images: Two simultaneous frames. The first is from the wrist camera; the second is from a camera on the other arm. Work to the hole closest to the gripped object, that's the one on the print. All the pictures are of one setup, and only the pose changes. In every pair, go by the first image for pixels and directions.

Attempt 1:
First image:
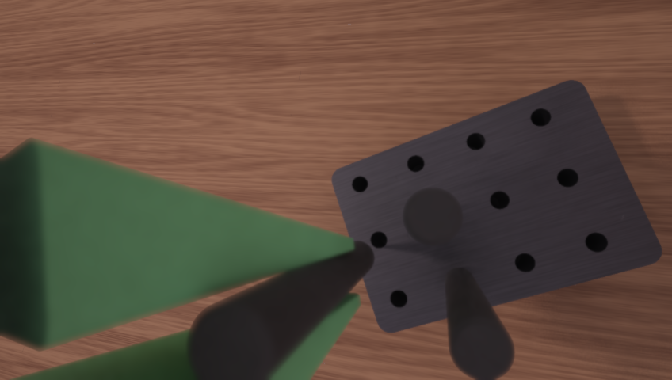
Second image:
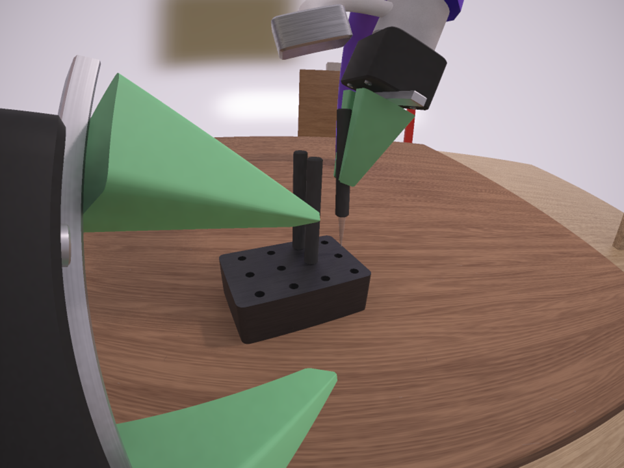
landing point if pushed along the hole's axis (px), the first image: (373,247)

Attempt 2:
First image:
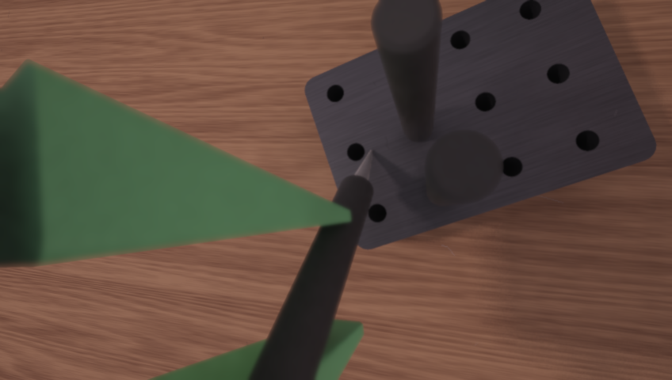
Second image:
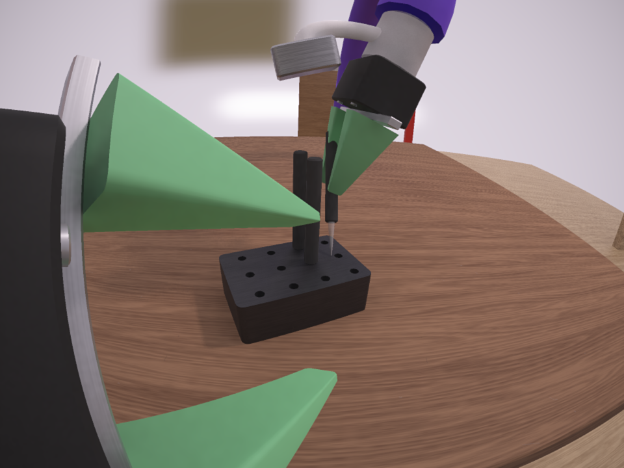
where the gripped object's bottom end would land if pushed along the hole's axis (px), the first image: (371,151)

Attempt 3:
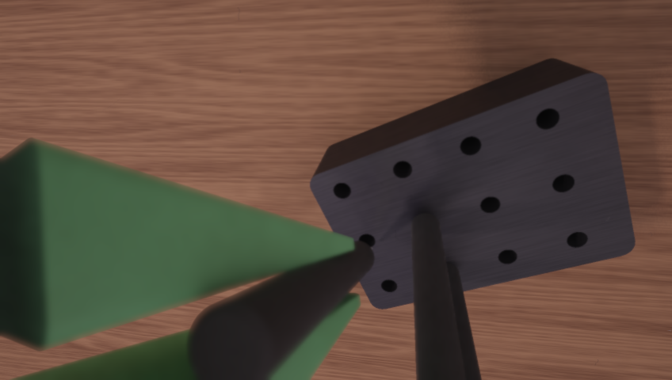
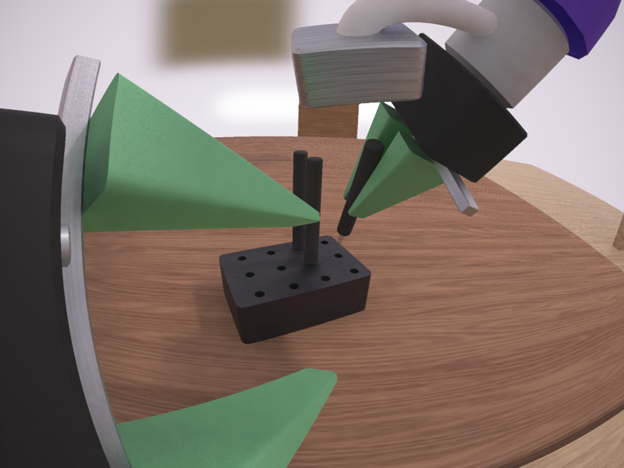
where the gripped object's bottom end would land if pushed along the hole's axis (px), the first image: (371,240)

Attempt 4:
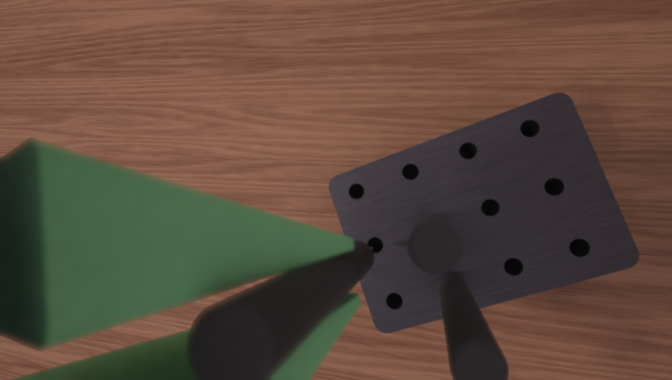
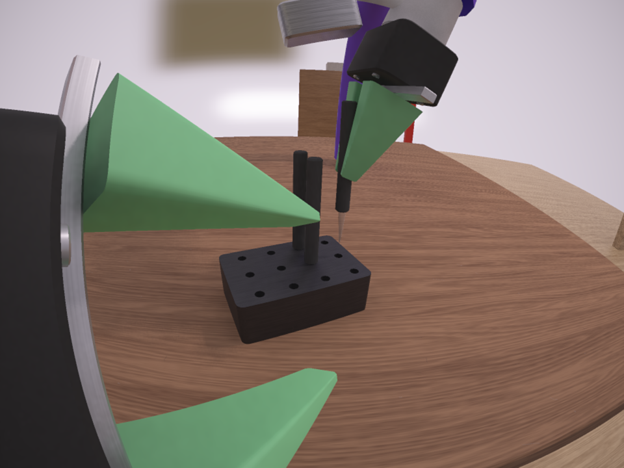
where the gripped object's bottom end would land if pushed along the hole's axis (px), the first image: (375,245)

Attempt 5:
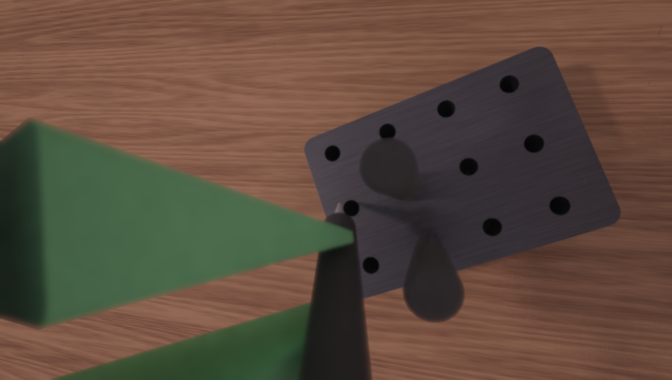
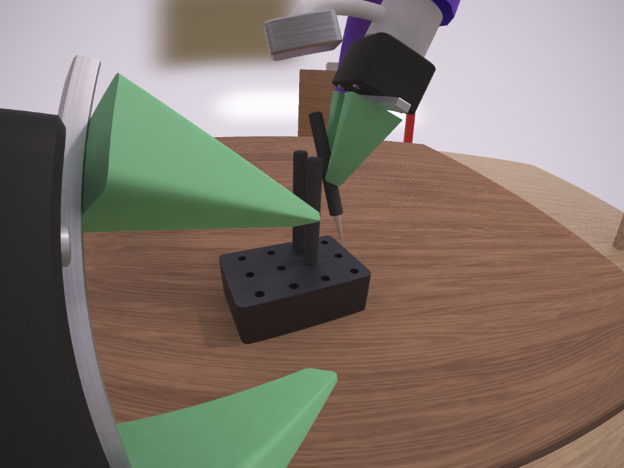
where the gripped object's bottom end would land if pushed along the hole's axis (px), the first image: (344,204)

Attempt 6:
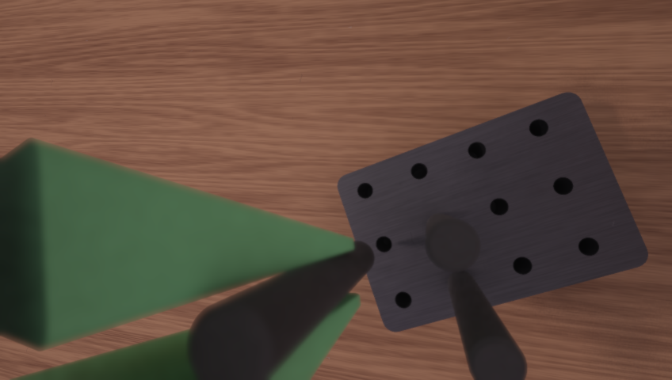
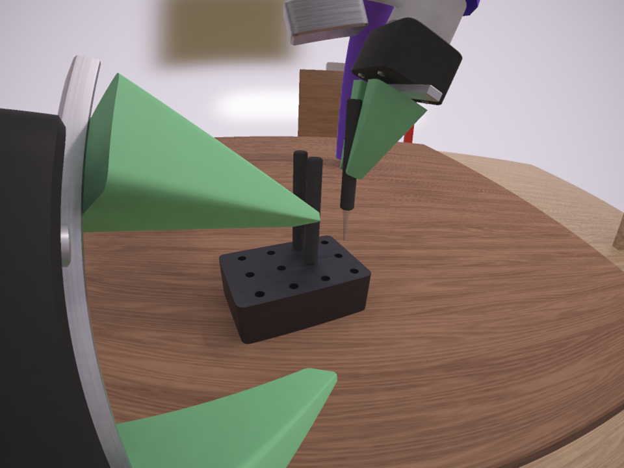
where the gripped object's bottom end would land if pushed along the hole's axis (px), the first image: (375,244)
